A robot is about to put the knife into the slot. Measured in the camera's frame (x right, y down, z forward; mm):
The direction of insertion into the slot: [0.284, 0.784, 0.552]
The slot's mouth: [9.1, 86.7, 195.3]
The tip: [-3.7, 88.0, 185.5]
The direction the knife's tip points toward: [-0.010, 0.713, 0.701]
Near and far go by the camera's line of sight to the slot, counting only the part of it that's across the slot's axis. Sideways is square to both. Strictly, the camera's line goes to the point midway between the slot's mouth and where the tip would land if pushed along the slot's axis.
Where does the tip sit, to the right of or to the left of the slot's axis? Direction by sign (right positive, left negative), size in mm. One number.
-13.6

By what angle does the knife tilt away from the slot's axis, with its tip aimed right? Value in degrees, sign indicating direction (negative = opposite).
-11.2

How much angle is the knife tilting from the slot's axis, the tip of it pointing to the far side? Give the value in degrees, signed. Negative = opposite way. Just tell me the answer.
15.9

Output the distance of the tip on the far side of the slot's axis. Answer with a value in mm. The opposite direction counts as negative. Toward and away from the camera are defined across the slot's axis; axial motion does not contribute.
-3.3
